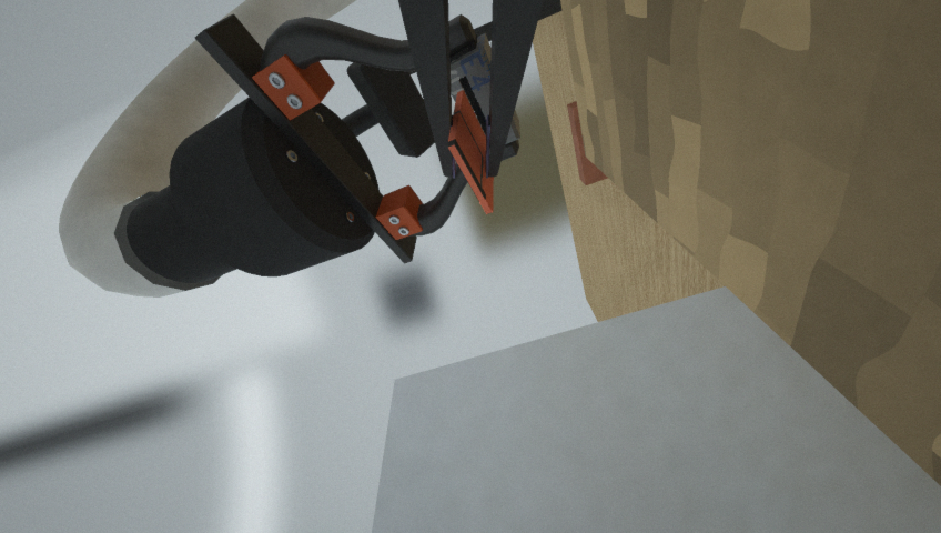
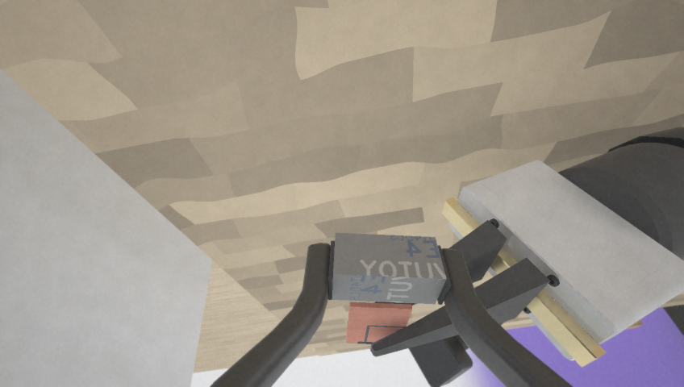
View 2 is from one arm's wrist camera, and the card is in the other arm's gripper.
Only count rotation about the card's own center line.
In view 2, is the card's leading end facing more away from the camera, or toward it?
Toward
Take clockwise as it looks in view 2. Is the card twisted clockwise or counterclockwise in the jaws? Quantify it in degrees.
Clockwise, 26 degrees
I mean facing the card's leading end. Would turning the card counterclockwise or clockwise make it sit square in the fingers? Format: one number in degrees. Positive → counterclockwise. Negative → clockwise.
26
